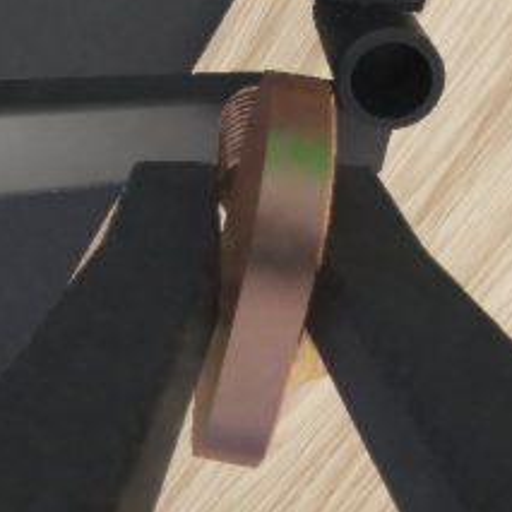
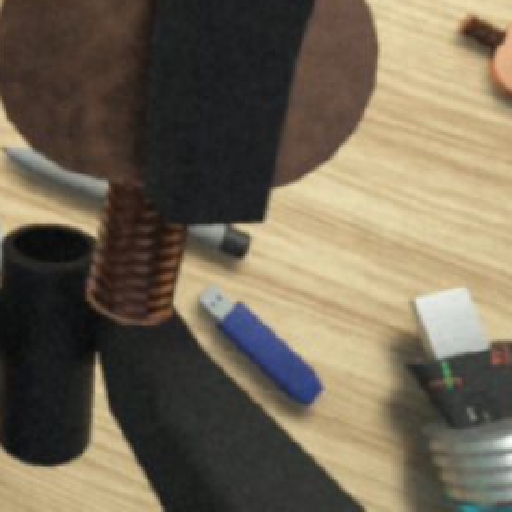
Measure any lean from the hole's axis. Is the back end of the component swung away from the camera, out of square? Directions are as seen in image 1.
Yes
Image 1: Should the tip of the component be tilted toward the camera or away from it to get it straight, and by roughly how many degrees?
Away from the camera, 4°
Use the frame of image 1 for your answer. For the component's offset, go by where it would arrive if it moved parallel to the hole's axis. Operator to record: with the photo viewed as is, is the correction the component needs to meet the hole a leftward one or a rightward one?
Rightward
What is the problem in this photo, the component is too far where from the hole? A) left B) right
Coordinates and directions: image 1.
A
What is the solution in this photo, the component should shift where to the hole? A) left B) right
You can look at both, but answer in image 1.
B
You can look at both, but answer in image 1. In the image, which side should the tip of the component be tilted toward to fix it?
Left
